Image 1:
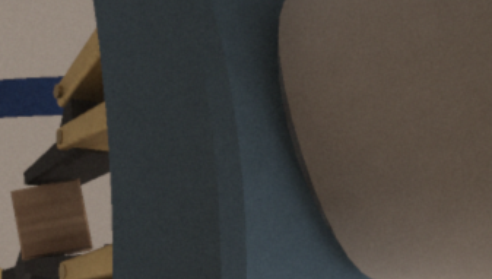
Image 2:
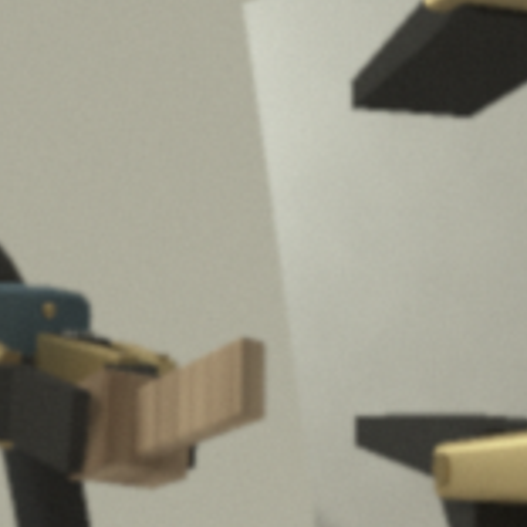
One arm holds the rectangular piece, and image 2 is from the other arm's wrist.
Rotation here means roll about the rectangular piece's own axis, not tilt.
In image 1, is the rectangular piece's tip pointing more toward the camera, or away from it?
Away
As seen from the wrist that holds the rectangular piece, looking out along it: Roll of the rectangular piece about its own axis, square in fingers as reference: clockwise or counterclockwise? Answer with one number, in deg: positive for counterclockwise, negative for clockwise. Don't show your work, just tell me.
10
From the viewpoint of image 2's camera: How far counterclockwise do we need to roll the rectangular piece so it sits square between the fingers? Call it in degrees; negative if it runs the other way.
10
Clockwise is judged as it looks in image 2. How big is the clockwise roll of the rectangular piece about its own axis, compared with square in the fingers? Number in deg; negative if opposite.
10
